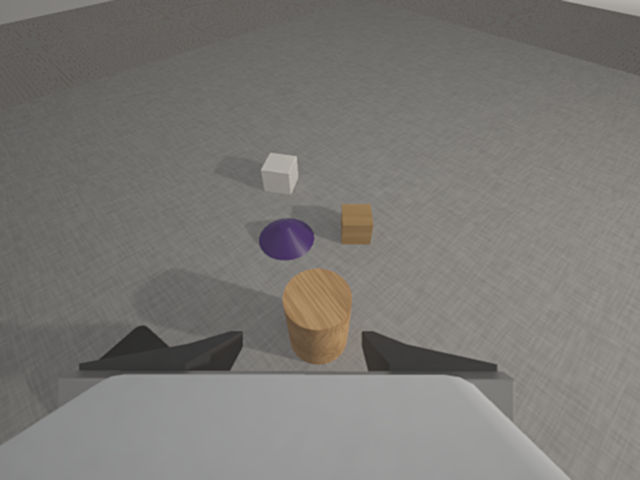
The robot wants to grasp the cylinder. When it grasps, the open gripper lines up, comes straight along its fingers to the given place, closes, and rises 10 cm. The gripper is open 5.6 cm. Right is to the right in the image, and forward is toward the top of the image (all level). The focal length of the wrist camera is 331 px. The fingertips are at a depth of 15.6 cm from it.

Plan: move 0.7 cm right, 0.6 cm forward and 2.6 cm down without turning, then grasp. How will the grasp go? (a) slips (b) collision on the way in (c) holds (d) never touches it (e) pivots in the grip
d
